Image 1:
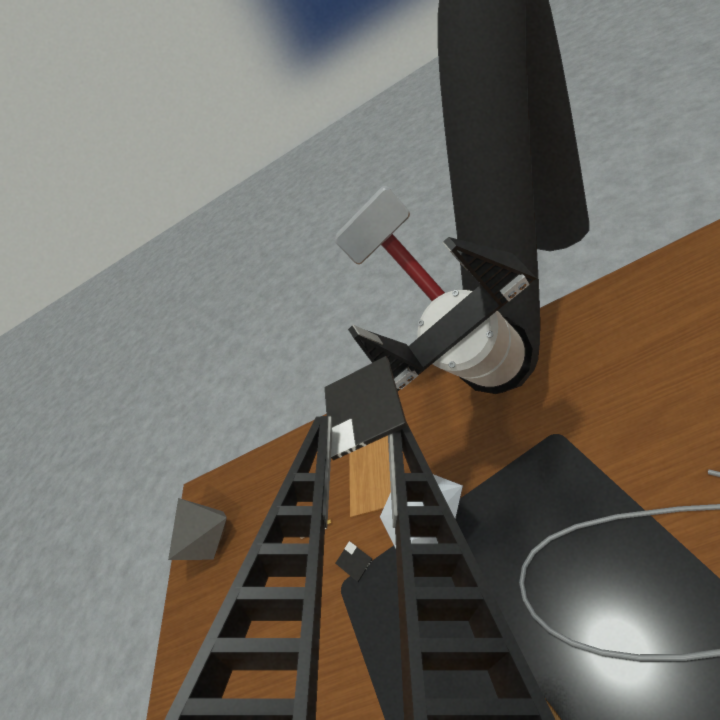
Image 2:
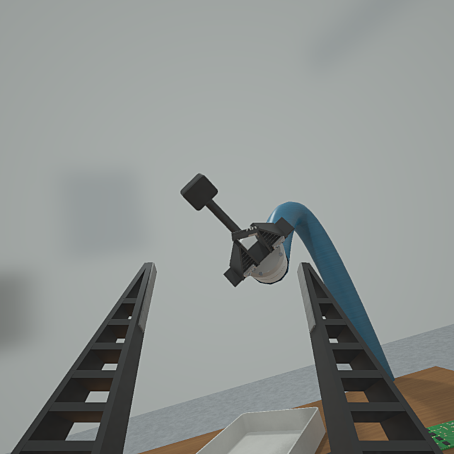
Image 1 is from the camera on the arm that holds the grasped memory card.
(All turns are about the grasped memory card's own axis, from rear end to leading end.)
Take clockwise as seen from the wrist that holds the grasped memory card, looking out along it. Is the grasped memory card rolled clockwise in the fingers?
No

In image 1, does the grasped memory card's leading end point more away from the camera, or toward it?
Away

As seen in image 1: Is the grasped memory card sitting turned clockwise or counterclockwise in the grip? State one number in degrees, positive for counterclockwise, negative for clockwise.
28
